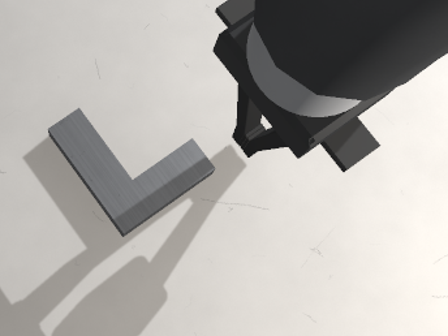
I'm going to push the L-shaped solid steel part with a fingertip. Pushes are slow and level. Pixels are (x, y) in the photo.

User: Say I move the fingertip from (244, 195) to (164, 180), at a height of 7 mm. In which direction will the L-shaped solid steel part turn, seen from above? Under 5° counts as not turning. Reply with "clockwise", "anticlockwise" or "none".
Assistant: anticlockwise
